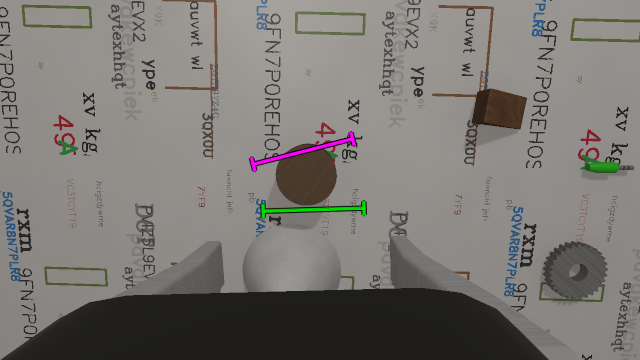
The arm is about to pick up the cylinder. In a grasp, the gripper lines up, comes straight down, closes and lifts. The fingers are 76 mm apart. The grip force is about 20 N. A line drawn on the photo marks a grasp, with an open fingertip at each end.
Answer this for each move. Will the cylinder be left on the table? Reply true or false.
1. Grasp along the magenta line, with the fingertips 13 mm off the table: false
